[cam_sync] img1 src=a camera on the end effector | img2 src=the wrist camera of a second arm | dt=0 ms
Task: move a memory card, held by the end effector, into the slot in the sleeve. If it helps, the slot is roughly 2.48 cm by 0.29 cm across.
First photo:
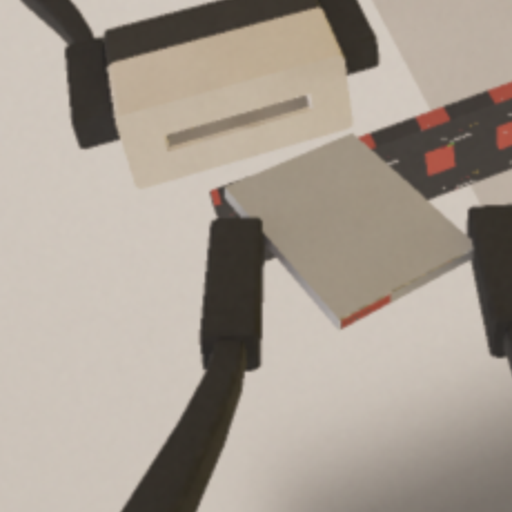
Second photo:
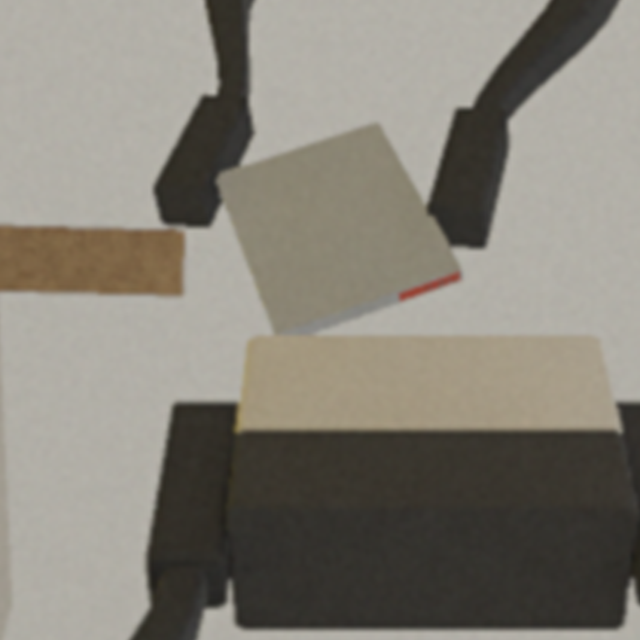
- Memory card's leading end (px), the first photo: x=290, y=163
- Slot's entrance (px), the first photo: x=239, y=122
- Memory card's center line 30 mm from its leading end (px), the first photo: x=402, y=278
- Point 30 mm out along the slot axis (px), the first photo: x=279, y=260
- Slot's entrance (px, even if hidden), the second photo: x=423, y=396
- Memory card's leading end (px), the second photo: x=371, y=307
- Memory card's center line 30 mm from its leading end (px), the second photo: x=302, y=161
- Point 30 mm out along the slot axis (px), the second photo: x=415, y=233
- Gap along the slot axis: 13.6 mm
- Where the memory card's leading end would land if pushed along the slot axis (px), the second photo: x=371, y=387
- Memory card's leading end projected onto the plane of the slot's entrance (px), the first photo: x=271, y=107

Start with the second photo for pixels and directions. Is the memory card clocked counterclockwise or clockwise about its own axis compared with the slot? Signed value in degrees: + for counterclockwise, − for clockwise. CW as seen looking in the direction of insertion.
-9

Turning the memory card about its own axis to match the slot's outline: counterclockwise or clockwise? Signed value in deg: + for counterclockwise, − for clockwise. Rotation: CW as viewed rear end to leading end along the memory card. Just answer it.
+9

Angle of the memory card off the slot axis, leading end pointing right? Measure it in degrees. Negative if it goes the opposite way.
+19

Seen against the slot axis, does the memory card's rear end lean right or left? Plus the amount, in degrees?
Left, 19 degrees

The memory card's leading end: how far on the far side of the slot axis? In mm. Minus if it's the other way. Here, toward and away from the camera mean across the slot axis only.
-1.5

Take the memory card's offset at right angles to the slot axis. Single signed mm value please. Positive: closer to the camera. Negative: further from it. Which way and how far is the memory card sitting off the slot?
1.5

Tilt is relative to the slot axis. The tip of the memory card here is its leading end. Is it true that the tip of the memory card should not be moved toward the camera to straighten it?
No

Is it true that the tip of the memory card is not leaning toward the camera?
Yes

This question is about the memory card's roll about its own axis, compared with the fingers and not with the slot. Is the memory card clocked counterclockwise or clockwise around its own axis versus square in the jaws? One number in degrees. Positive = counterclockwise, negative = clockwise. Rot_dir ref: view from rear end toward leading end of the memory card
-1
